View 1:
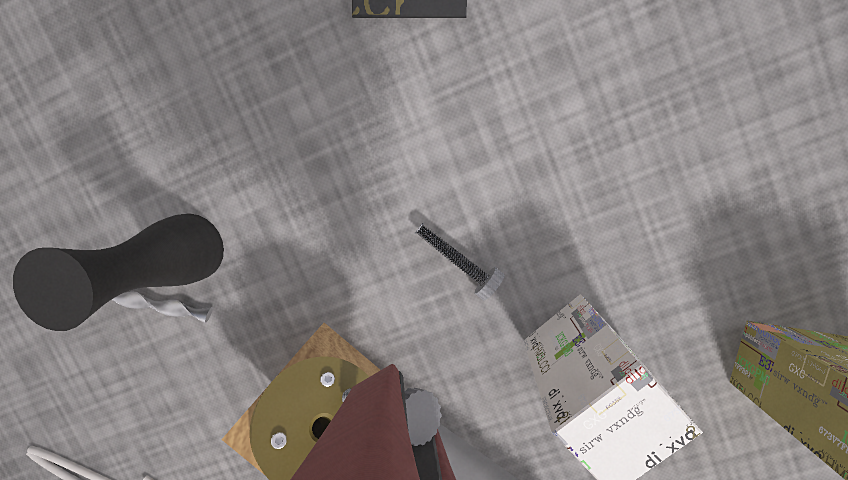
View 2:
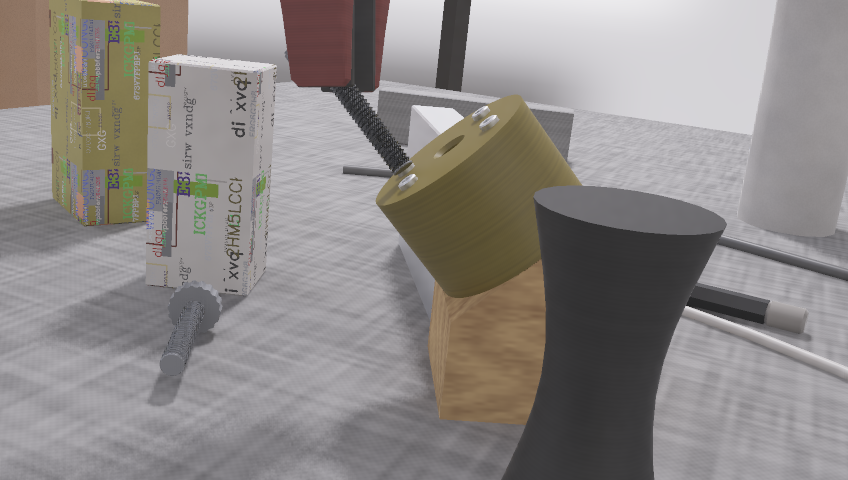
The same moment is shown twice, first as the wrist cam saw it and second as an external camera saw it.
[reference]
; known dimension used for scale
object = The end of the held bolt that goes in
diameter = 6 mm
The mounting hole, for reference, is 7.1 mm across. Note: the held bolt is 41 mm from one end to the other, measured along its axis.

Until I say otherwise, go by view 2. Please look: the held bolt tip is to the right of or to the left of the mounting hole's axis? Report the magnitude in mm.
left, 12.2 mm
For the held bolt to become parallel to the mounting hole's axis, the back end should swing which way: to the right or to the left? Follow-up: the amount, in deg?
right, 0.1°
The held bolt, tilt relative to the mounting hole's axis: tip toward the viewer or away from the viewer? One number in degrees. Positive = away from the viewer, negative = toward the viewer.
-19.8
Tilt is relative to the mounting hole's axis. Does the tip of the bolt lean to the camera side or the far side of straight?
It leans to the camera side, by 19.8°.
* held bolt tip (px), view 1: (349, 397)
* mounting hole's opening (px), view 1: (323, 427)
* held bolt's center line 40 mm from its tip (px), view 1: (419, 416)
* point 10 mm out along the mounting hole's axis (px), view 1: (328, 427)
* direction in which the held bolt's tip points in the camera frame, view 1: [-0.61, 0.14, 0.78]
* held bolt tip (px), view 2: (403, 168)
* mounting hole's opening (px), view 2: (449, 146)
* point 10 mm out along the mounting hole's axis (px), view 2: (425, 113)
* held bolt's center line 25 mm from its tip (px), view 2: (344, 89)
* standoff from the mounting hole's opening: 2.1 mm
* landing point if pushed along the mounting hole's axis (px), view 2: (408, 175)
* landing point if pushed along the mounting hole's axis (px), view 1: (347, 397)
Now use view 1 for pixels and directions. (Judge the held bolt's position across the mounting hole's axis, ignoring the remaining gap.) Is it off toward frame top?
Yes
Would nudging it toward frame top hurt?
Yes
